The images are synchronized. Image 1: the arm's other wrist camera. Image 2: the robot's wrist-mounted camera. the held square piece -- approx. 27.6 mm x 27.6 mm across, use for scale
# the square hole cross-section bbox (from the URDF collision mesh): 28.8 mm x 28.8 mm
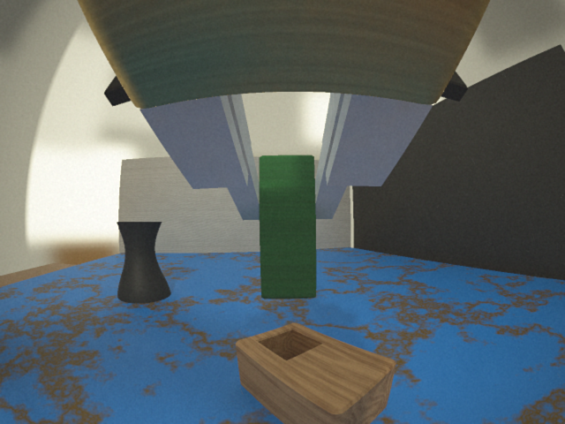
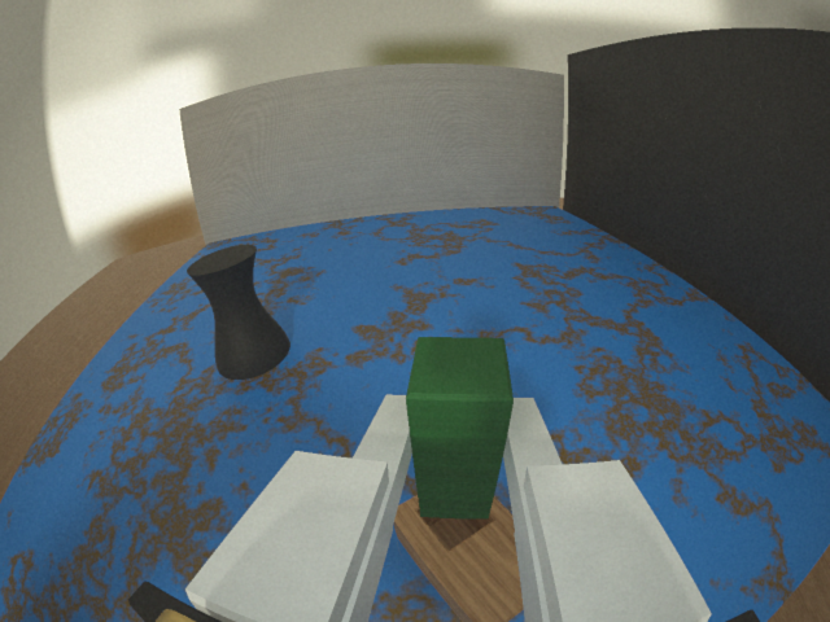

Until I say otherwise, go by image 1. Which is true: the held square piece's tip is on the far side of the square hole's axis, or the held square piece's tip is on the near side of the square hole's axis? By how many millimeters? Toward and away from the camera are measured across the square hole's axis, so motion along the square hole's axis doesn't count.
Near side, 5.0 mm
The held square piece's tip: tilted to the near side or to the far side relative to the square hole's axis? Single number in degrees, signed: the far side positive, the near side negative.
0
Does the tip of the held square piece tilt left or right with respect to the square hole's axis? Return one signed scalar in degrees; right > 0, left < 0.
0
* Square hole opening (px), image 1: x=289, y=342
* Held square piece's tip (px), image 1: x=288, y=291
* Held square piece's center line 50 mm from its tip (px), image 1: x=287, y=201
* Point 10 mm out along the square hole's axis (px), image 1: x=289, y=328
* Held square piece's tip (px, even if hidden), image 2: x=455, y=491
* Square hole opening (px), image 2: x=454, y=515
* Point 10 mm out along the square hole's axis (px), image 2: x=455, y=507
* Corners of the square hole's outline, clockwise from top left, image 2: x=416, y=509, x=460, y=483, x=493, y=519, x=448, y=550
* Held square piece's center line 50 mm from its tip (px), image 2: x=459, y=416
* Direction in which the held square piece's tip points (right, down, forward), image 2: [0.04, 0.84, 0.53]
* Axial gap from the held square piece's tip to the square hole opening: 35.4 mm
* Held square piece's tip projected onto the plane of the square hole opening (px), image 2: x=454, y=523
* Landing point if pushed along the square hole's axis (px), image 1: x=289, y=346
